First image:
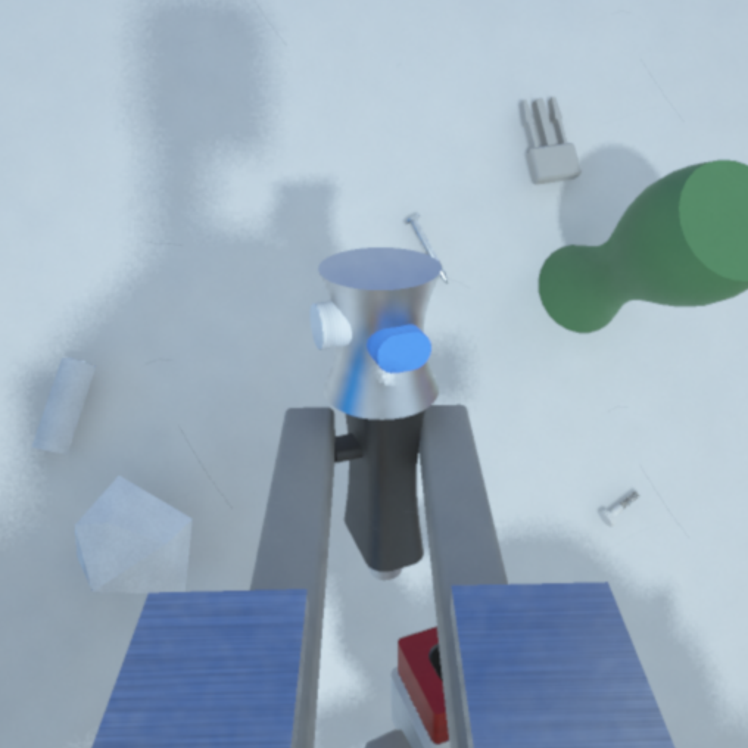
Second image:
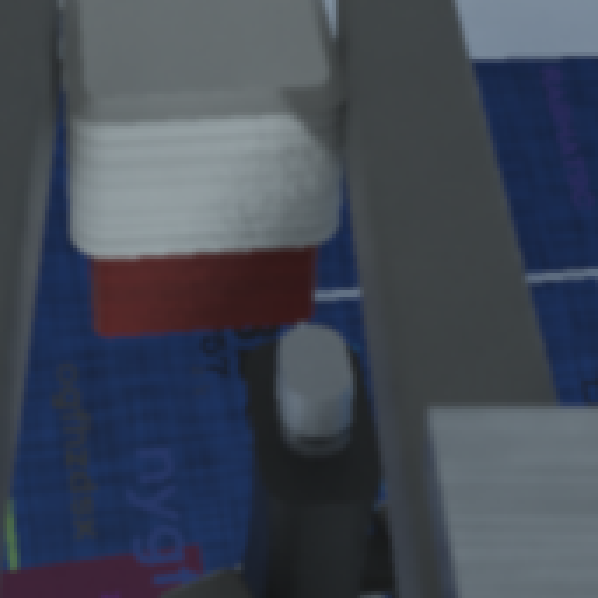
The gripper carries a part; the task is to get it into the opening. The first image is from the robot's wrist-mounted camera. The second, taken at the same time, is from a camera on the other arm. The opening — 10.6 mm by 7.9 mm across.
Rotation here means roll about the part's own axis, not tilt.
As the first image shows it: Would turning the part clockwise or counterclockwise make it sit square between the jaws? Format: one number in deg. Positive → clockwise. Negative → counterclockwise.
20.2

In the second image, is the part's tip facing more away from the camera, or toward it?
toward

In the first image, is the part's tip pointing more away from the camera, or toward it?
away

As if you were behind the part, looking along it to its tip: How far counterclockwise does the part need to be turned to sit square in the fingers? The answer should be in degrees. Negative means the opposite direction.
-20.2
